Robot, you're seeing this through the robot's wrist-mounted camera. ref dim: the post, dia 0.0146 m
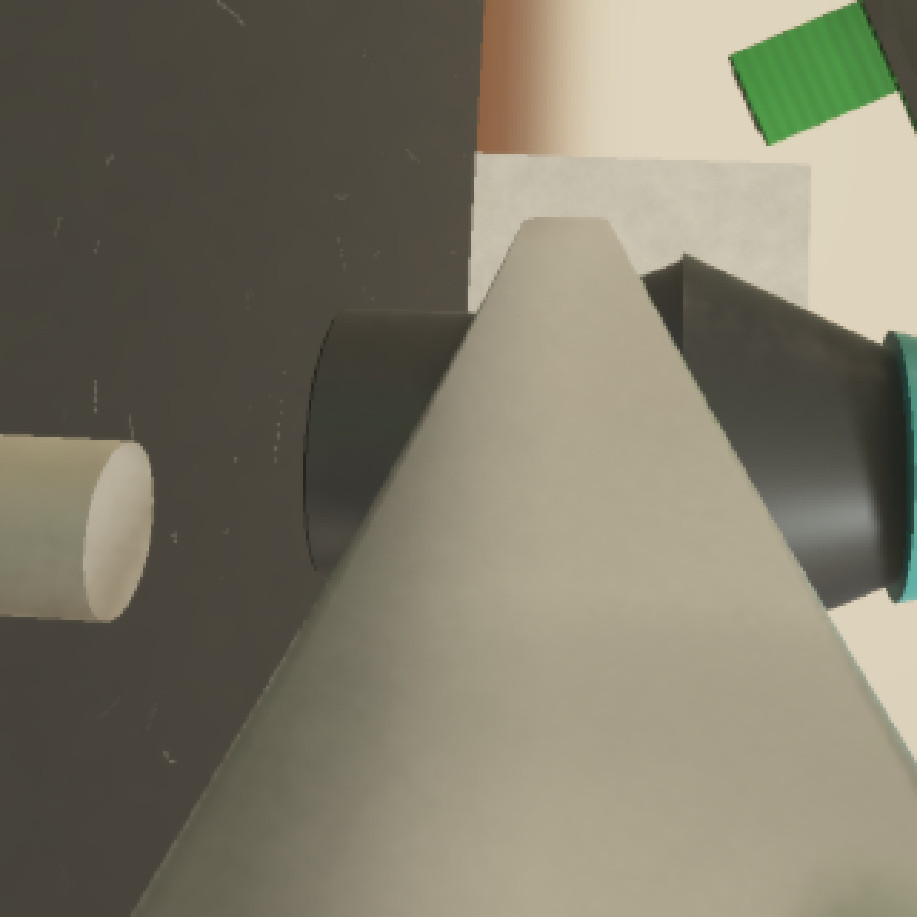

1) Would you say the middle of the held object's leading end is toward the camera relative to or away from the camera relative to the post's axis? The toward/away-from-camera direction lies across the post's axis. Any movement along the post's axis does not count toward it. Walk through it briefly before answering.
Leading end at (337, 441), post at (120, 529)
Gap along the axis ≈ 19.2 mm
Pushed straight on, it lands at (105, 430)
Its miss has a component of 28.3 px toward the camera
Scale that way ≈ 4.66 px/mm
Offset = 28.3 / 4.66 = 6.1 mm
=> Toward
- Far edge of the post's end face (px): (151, 528)
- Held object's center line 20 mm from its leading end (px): (585, 451)
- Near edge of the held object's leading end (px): (303, 434)
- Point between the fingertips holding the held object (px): (567, 379)
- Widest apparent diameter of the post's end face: 182 px
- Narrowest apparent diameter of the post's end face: 65 px
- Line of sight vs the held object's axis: 77°
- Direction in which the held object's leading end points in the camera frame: [-1.00, -0.02, 0.08]
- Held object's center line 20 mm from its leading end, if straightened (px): (585, 453)
